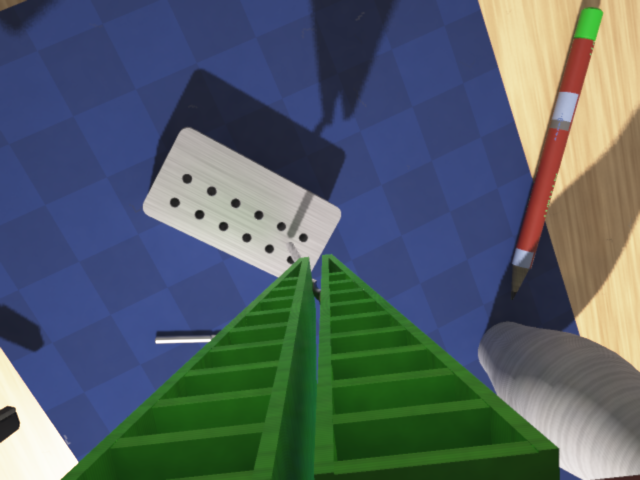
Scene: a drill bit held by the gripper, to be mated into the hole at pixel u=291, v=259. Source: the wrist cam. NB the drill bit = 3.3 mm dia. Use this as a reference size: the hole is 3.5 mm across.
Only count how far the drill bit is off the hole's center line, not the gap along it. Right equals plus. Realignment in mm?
1.4 mm

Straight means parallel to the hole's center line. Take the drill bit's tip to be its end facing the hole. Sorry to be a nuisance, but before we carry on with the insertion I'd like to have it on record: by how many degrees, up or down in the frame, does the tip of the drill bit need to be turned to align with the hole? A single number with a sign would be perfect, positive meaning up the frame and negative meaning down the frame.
-7°

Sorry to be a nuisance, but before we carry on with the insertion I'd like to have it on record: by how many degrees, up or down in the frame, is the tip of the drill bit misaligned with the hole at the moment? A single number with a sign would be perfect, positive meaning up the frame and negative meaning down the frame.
+7°

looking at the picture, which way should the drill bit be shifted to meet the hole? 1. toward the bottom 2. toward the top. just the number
1

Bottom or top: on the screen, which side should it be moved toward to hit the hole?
bottom

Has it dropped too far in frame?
No

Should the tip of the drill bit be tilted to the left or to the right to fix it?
The tip should be tilted to the right.

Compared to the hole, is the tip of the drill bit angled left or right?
Left.

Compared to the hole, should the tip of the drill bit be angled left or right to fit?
Right.
